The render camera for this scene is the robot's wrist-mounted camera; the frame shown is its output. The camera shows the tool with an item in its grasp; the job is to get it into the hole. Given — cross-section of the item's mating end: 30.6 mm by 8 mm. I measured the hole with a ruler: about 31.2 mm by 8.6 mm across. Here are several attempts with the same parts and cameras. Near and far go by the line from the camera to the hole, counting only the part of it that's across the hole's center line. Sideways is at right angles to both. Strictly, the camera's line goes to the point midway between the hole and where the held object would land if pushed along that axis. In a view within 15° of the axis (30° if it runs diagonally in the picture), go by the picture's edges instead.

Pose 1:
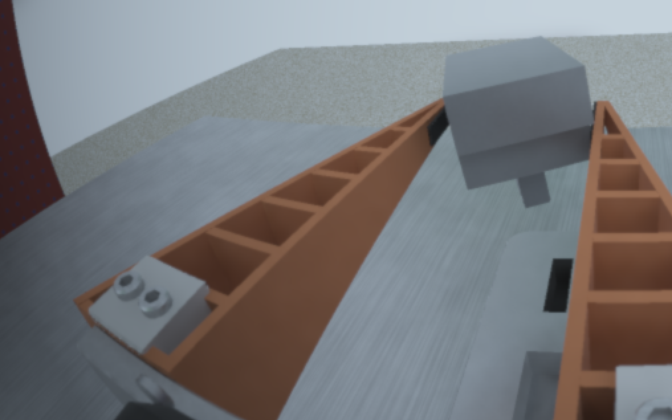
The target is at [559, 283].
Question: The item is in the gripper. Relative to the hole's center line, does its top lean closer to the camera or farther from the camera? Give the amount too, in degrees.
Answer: farther, 4°
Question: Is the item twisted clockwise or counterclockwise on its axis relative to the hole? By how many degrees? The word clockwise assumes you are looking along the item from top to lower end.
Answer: counterclockwise, 20°
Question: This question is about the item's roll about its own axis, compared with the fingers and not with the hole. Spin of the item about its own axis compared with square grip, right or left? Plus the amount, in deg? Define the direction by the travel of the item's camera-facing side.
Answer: right, 20°

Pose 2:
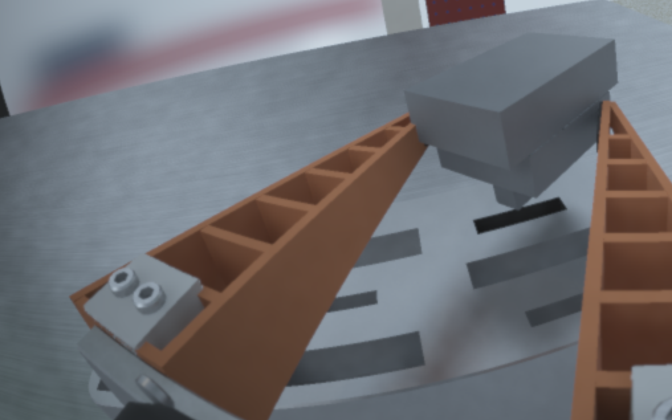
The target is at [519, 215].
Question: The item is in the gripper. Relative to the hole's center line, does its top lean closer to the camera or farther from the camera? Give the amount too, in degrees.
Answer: 0°
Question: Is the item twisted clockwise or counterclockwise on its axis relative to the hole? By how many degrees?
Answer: counterclockwise, 38°
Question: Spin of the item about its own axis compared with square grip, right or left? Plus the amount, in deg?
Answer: left, 26°

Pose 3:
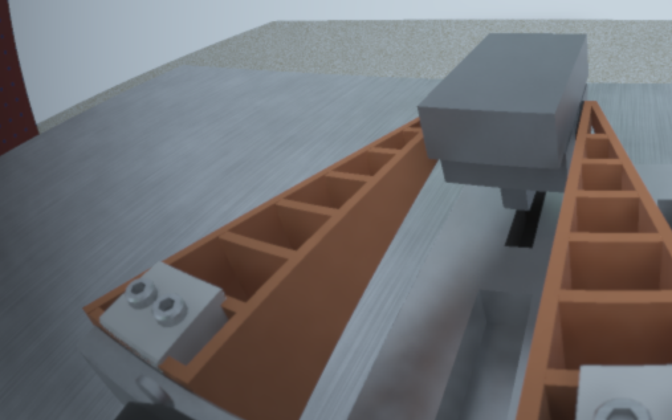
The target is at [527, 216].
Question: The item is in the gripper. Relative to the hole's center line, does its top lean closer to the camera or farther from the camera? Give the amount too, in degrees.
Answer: closer, 4°
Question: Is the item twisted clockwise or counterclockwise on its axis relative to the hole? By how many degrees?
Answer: clockwise, 4°
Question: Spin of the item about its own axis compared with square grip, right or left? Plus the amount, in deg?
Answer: left, 4°

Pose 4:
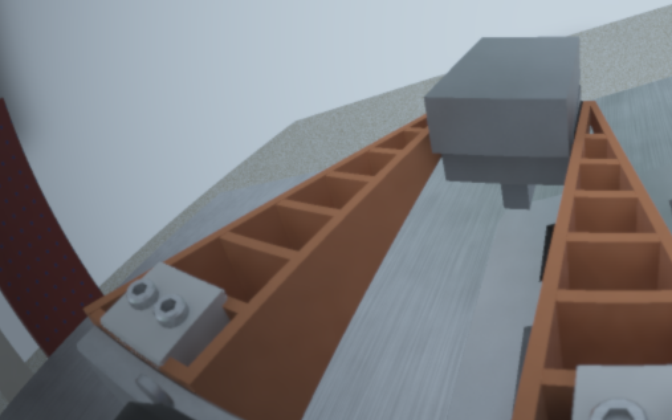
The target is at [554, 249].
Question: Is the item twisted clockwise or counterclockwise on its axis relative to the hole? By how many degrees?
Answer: clockwise, 1°
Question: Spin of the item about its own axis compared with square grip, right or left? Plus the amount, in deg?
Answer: right, 2°

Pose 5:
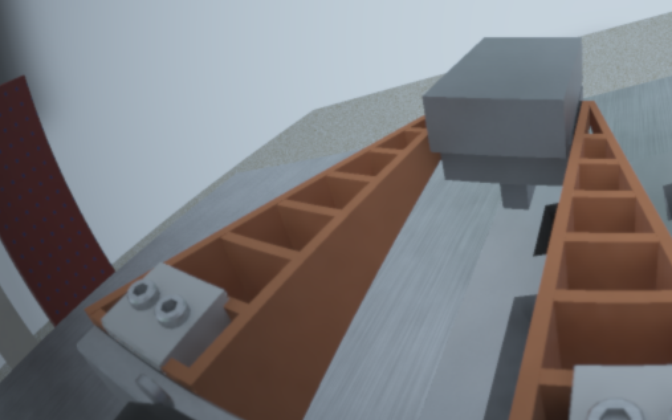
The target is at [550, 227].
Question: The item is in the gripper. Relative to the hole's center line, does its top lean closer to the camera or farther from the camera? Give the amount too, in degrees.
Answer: closer, 6°
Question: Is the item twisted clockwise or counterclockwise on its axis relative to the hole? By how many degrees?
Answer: 0°
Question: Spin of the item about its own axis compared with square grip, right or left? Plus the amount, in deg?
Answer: 0°

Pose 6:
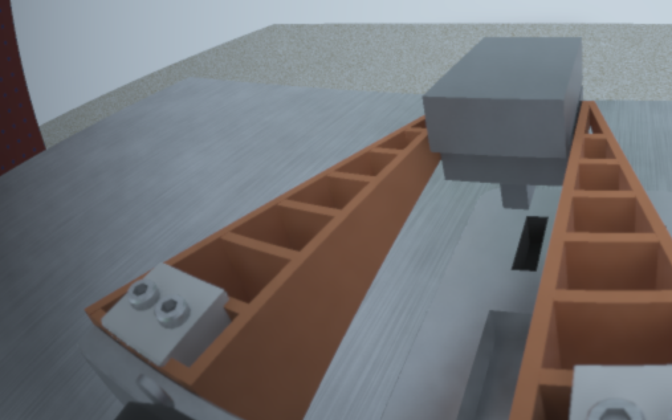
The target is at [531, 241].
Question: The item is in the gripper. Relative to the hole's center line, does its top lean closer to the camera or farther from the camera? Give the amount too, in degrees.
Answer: 0°
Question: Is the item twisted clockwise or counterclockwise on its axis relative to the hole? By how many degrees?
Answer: 0°
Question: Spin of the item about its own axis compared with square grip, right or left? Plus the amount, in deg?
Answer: 0°

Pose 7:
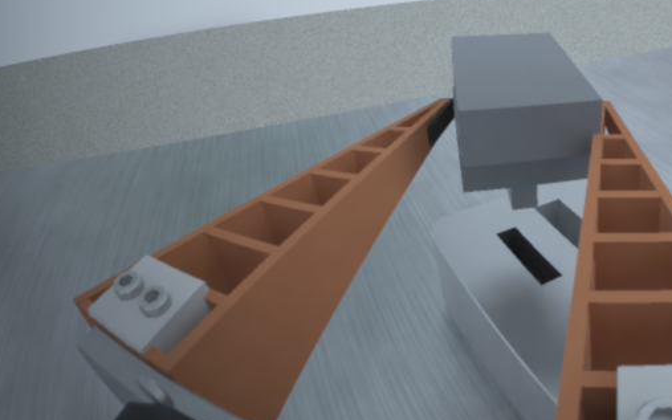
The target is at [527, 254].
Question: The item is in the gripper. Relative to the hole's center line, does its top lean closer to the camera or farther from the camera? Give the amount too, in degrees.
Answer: 0°
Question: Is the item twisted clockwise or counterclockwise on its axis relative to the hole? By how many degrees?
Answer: clockwise, 20°
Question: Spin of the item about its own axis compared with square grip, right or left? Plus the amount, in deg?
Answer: right, 21°

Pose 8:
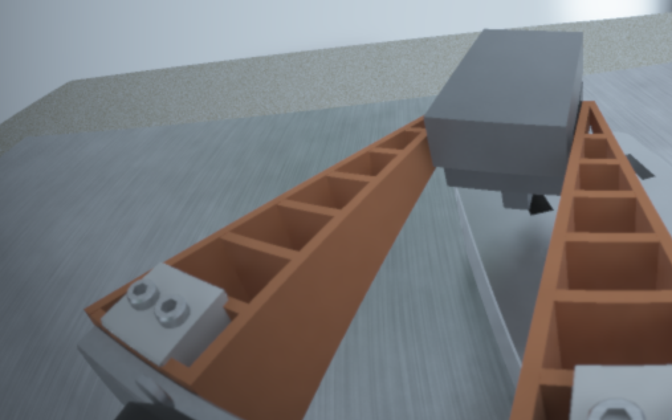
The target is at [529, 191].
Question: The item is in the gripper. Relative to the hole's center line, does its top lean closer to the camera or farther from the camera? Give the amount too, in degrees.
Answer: closer, 9°
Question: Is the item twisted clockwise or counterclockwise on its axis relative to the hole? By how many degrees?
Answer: clockwise, 27°
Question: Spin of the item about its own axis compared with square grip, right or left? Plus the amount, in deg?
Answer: 0°
